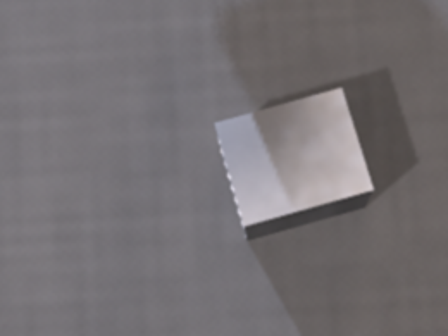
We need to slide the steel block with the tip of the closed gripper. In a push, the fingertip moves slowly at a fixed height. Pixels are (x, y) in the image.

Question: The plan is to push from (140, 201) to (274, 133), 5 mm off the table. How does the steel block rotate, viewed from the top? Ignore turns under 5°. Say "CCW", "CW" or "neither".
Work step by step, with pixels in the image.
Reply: In the image, it goes mostly right.
The center of mass is at (292, 167).
The push's line passes above the center of mass.
Pushing right, above the center of mass, turns it clockwise.
Answer: CW
